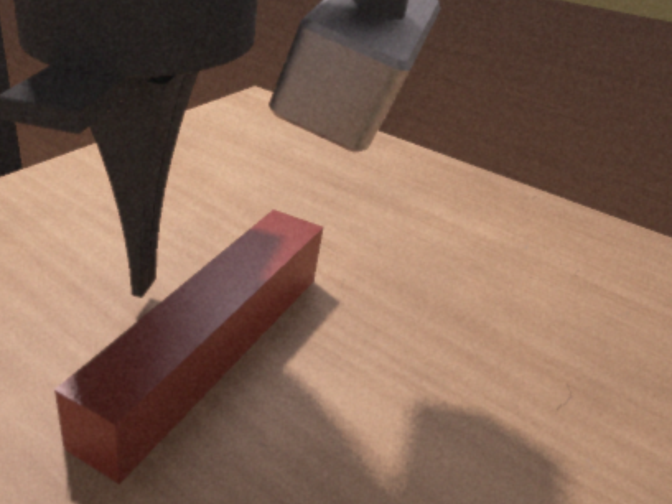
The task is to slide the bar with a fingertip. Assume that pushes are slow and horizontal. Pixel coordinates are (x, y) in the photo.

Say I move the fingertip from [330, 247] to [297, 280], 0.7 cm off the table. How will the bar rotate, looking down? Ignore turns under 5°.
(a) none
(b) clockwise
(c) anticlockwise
a
